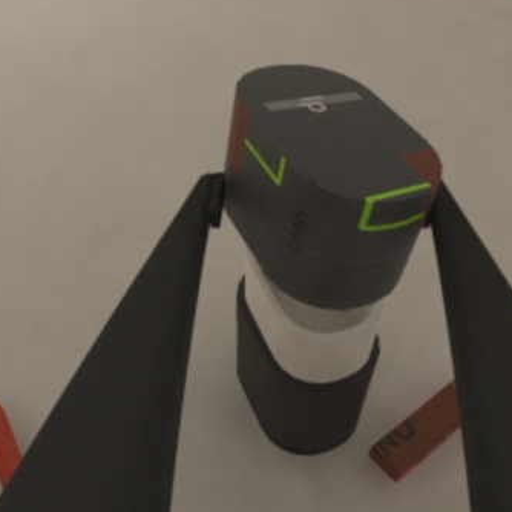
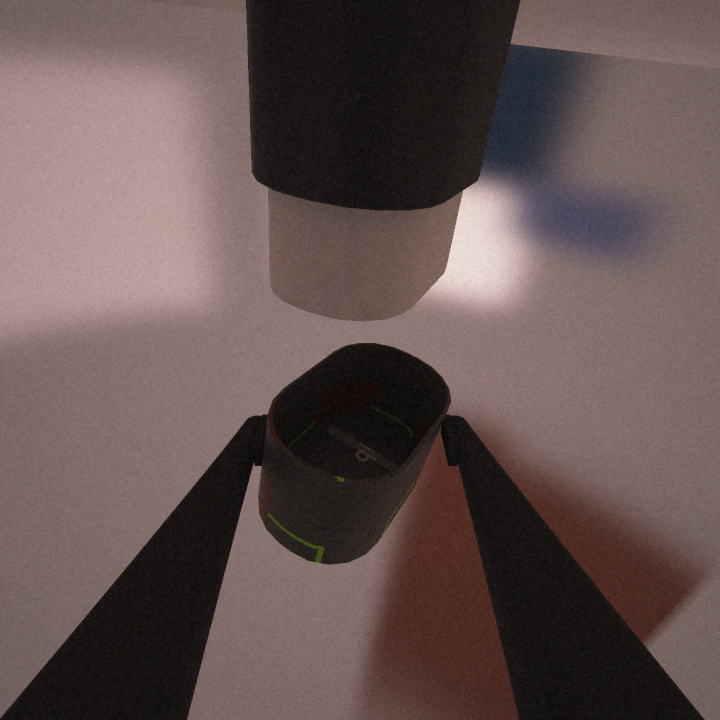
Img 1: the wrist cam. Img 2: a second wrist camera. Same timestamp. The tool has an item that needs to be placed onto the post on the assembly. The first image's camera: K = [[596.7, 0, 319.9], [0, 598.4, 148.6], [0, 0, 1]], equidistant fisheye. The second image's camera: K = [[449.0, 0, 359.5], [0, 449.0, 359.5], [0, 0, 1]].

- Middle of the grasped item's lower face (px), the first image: (308, 227)
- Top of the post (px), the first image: (312, 273)
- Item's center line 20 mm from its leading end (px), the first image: (323, 169)
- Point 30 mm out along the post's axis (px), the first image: (321, 204)
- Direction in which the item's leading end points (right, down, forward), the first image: [-0.20, 0.81, 0.54]
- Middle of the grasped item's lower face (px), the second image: (367, 399)
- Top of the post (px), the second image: (365, 270)
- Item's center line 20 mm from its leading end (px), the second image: (353, 449)
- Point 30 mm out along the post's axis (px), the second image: (354, 366)
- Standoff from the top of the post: 32 mm
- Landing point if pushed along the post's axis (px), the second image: (382, 292)
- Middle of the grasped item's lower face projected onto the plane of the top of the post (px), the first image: (299, 301)
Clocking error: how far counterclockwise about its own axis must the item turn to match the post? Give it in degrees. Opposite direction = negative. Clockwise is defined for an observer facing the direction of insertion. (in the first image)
-5
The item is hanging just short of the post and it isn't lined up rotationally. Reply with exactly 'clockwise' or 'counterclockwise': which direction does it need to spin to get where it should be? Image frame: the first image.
clockwise
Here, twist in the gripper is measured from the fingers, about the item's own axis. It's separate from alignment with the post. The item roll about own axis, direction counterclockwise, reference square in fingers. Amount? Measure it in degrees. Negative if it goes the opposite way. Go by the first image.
+31
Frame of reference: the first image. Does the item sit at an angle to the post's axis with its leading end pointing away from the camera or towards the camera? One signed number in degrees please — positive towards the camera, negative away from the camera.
+3
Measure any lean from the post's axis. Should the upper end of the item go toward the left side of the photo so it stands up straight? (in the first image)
Yes
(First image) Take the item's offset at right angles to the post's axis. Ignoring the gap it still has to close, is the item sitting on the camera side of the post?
Yes
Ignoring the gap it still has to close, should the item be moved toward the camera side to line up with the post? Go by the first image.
No
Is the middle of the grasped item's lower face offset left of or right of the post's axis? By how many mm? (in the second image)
5 mm right
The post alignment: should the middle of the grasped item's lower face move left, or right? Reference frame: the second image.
Left
